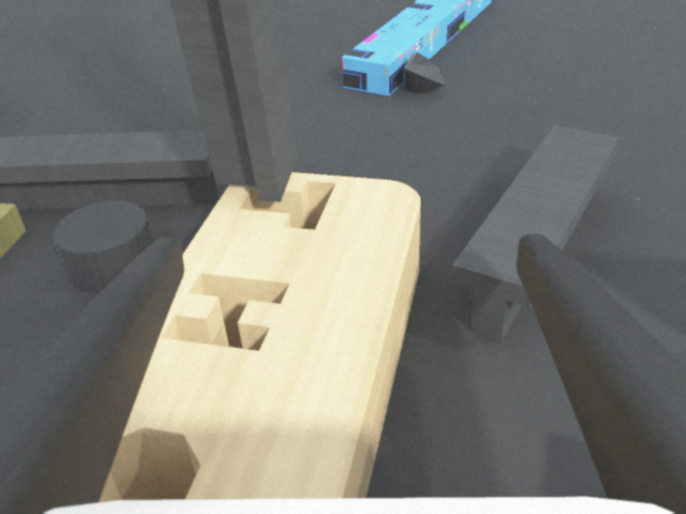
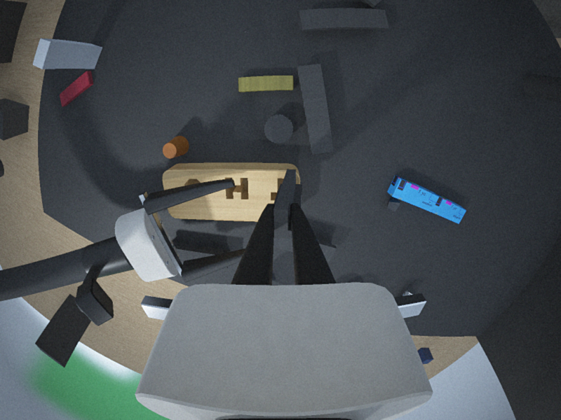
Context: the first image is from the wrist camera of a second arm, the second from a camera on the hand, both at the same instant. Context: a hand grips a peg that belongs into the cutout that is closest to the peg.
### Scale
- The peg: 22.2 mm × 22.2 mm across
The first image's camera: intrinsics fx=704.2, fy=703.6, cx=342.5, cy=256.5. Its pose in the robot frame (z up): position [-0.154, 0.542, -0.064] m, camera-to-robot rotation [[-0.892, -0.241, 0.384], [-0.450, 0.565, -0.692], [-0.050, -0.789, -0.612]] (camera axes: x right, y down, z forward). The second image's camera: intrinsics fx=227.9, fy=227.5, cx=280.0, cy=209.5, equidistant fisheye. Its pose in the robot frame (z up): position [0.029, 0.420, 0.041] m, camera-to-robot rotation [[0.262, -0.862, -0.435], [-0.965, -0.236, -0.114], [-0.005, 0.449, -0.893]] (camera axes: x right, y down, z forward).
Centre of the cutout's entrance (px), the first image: (285, 201)
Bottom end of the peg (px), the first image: (254, 176)
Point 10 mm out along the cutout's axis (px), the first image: (281, 172)
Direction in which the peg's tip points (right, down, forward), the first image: [0.07, 0.71, 0.70]
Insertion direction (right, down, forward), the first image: [0.05, 0.79, 0.61]
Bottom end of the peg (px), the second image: (291, 179)
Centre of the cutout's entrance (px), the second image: (282, 189)
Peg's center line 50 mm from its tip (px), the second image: (286, 200)
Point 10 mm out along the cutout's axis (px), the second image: (282, 193)
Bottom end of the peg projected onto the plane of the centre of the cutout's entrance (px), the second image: (291, 178)
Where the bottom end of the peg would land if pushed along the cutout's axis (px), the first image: (255, 184)
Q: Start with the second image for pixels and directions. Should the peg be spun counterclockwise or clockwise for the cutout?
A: Clockwise
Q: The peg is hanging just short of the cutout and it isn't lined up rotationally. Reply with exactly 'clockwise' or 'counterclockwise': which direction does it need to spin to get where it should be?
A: clockwise
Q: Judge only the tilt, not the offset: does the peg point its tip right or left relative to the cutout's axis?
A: Right
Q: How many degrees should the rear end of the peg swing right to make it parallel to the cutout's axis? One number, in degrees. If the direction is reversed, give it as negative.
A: +7
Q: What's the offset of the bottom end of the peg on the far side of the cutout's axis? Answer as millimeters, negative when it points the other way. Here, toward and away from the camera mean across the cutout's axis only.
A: -11
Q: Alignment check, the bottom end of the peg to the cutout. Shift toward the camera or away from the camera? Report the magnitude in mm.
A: Away, 11 mm
